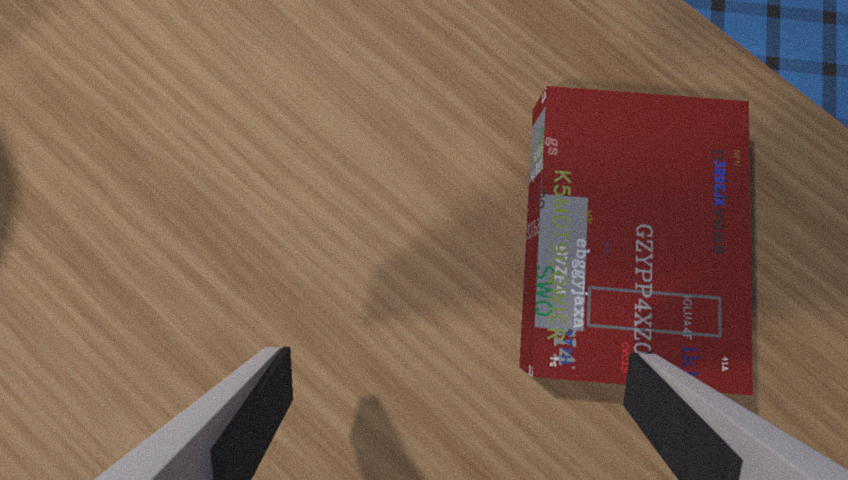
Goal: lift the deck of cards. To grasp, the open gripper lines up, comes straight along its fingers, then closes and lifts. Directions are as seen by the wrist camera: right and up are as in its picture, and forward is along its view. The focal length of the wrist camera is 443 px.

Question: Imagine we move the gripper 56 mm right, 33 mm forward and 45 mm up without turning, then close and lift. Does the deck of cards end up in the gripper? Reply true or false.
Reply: true

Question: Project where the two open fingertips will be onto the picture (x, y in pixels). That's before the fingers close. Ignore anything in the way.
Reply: (476, 219) and (741, 224)

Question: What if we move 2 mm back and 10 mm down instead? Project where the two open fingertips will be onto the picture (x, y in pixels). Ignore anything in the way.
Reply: (290, 410) and (628, 416)

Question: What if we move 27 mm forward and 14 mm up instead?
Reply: (315, 307) and (589, 312)

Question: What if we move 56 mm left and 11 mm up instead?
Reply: (93, 335) and (426, 341)

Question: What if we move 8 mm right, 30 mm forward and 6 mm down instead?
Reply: (339, 365) and (608, 370)

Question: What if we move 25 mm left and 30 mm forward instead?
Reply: (247, 347) and (514, 351)
